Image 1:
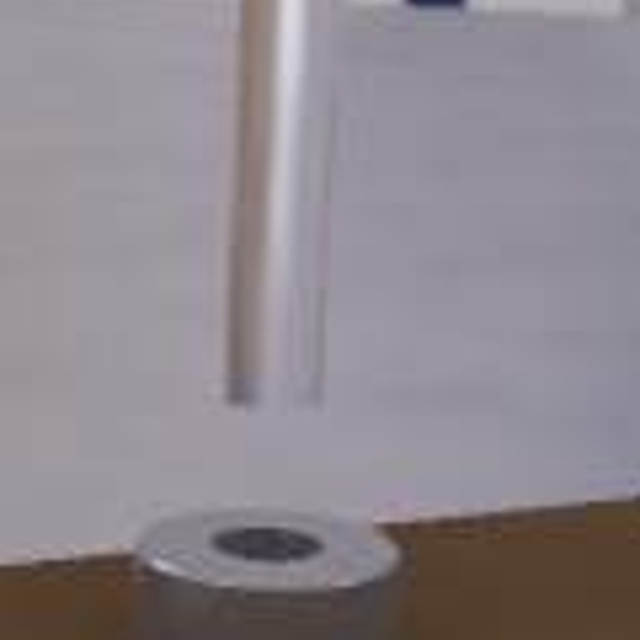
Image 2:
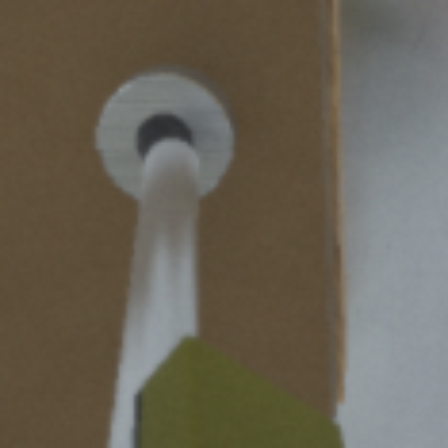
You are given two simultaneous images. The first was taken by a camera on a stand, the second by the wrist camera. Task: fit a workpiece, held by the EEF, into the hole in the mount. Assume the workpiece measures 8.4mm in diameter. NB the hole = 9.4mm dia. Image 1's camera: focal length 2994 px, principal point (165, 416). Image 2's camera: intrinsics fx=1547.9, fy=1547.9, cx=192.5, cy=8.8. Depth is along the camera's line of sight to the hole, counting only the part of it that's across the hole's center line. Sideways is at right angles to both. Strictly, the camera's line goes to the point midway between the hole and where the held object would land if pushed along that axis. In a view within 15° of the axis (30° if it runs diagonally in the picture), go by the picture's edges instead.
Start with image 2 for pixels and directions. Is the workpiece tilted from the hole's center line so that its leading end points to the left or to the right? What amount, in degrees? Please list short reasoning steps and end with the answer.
Leading end at (171, 165)
50 mm back along its center line: (163, 288)
If it were straight, that would be at (119, 265)
The difference has a component of 48.9 px to the right
At about 8.11 px/mm, that's 48.9 / 8.11 = 6.0 mm
Its rear end leans asin(6.0 / 50) = 7° that way, so its leading end points to the left
Final answer: 7 degrees left
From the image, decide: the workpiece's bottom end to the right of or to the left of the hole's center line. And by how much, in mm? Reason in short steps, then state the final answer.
Leading end at (171, 165), hole at (164, 141)
Gap along the axis ≈ 11.3 mm
Pushed straight in, it lands at (180, 147)
Its miss has a component of 17.9 px to the right
Scale that way ≈ 6.16 px/mm
Offset = 17.9 / 6.16 = 2.9 mm
Final answer: 2.9 mm right
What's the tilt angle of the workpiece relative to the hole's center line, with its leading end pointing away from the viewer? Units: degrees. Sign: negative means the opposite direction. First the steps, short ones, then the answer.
Leading end at (171, 165)
50 mm back along its center line: (163, 288)
If it were straight, that would be at (119, 265)
The difference has a component of 0.2 px toward the viewer
At about 7.7 px/mm, that's 0.2 / 7.7 = 0.0 mm
Its rear end leans asin(0.0 / 50) = 0° that way
Final answer: 0
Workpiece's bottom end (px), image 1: (271, 402)
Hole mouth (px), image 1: (267, 544)
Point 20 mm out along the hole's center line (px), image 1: (279, 307)
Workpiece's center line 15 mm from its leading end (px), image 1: (280, 220)
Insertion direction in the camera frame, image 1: [-0.04, 0.97, 0.25]
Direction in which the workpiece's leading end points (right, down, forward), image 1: [-0.05, 0.99, 0.13]
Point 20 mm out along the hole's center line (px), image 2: (146, 172)
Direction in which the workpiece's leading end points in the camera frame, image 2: [0.01, -0.21, 0.98]
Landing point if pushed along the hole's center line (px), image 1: (264, 534)
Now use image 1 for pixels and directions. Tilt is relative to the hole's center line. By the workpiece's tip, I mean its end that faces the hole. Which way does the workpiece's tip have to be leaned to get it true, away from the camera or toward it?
Away
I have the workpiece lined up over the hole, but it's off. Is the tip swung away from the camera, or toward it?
Toward the camera.
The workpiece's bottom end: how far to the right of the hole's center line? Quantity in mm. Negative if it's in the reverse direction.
-0.3
